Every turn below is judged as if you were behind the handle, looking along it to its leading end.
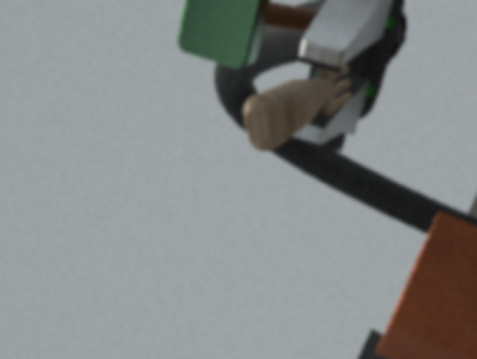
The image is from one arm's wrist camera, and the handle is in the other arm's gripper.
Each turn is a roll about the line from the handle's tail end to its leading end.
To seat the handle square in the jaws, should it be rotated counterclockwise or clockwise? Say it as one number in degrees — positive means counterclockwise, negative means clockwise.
21
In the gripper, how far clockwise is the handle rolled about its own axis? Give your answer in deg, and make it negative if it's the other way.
21
